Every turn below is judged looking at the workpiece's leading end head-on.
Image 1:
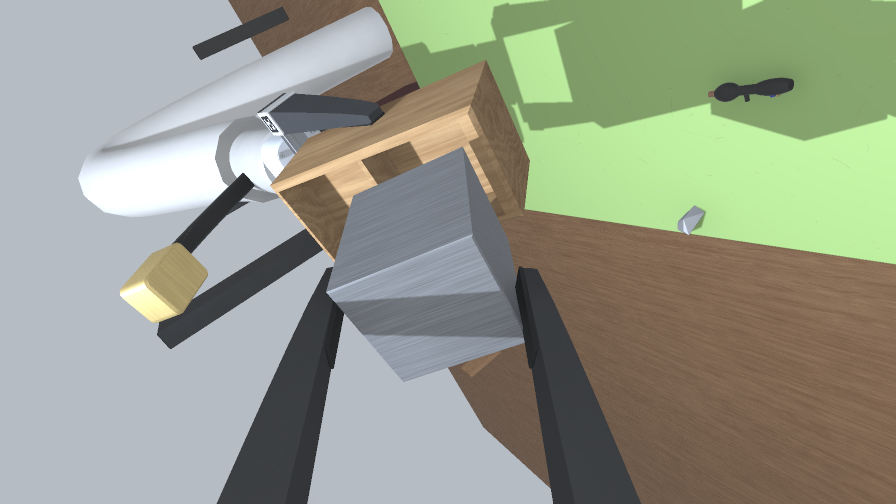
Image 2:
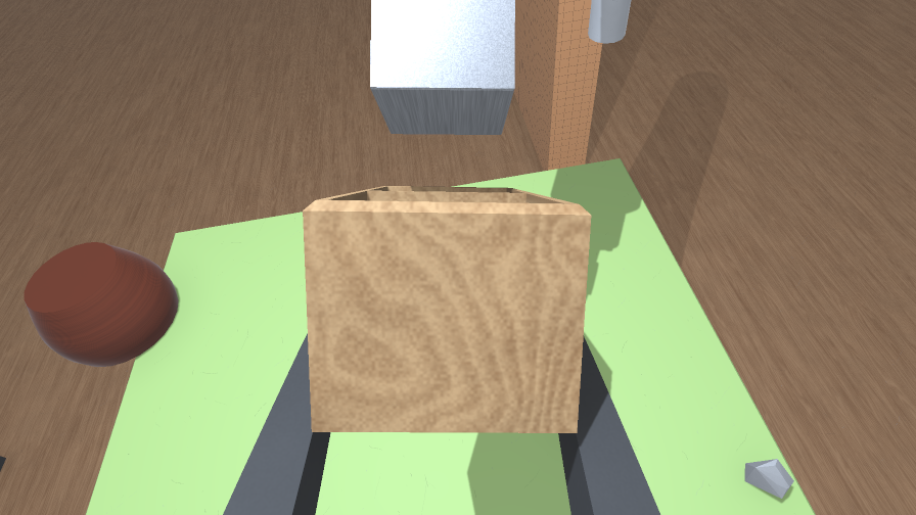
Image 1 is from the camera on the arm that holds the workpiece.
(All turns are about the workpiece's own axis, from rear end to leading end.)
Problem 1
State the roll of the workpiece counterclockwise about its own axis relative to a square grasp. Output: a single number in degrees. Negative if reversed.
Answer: -27
